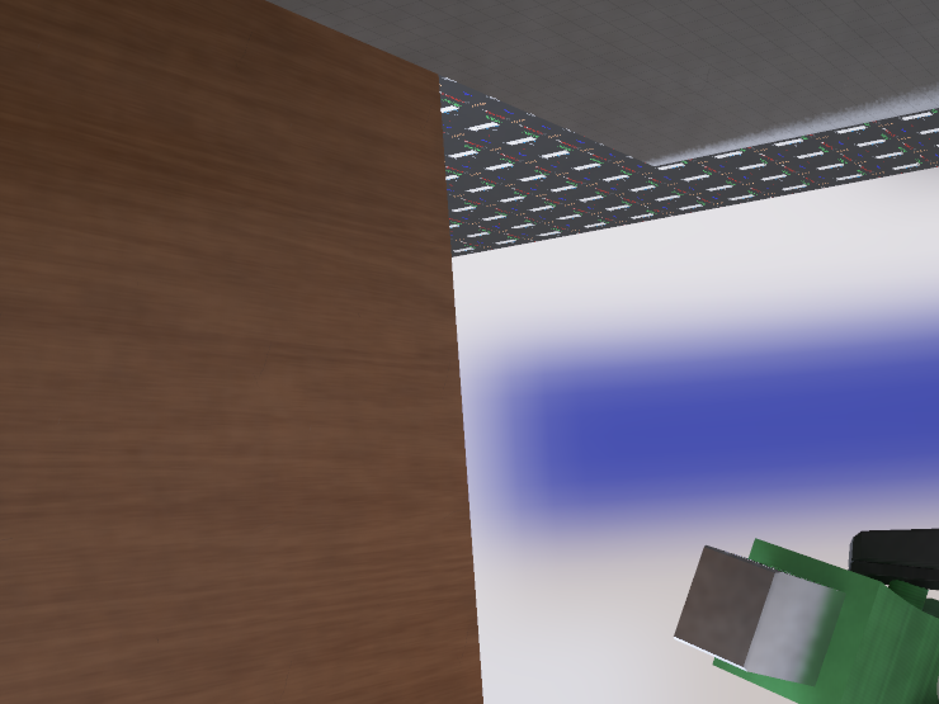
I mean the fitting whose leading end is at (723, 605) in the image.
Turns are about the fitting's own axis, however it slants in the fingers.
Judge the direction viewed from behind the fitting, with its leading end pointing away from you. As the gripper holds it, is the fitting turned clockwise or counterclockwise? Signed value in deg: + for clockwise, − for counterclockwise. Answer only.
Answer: -18
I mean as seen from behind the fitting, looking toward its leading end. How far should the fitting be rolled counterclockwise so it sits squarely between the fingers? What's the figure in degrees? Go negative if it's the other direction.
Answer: -18
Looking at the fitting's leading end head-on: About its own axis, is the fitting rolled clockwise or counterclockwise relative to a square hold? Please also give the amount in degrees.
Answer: clockwise, 18 deg
